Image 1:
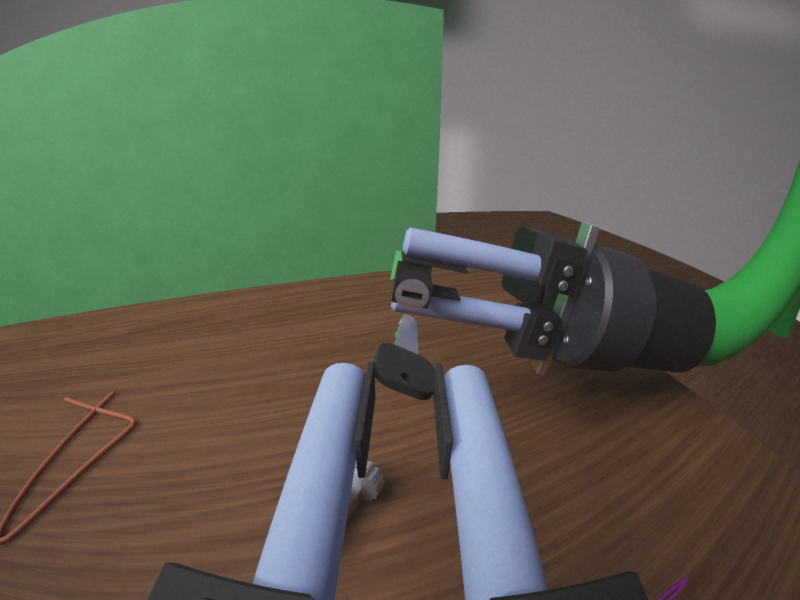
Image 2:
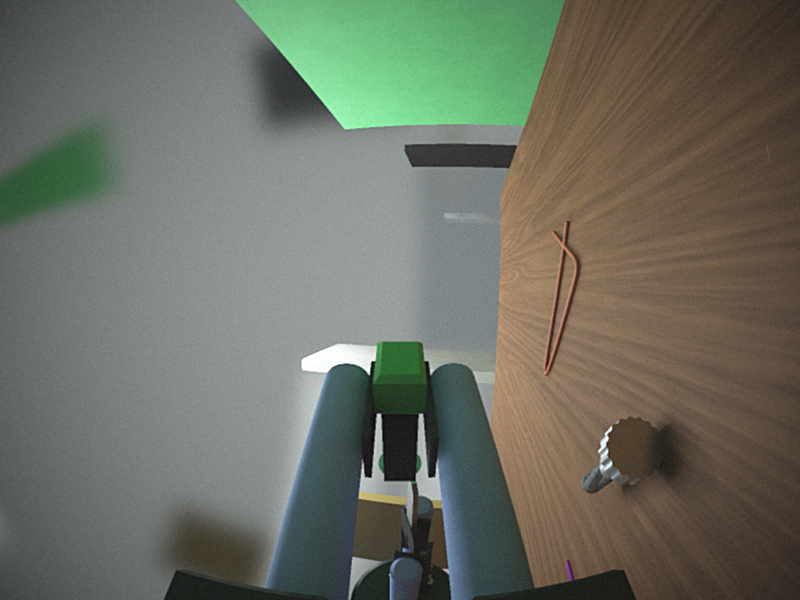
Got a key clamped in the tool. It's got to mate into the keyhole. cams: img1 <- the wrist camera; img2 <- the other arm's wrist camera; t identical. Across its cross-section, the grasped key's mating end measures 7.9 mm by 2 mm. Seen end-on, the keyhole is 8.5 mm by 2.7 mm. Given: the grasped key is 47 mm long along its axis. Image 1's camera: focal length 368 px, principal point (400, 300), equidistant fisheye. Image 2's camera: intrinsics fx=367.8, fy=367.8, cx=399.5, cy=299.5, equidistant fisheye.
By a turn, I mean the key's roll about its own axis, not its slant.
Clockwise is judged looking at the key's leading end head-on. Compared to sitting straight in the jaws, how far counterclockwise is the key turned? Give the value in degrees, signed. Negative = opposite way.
25
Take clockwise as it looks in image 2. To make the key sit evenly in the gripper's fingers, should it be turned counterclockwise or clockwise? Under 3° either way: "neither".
clockwise
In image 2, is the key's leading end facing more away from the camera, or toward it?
toward
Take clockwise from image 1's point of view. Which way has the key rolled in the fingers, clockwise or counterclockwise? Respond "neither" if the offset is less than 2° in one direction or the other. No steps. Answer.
clockwise
